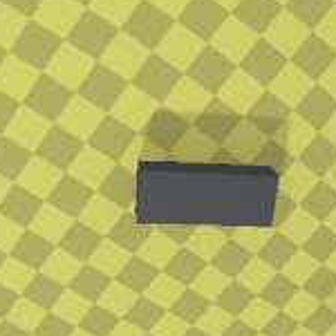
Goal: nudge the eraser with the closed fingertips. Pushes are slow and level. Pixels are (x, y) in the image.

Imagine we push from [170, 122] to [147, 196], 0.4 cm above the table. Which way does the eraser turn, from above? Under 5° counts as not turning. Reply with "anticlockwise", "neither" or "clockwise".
anticlockwise
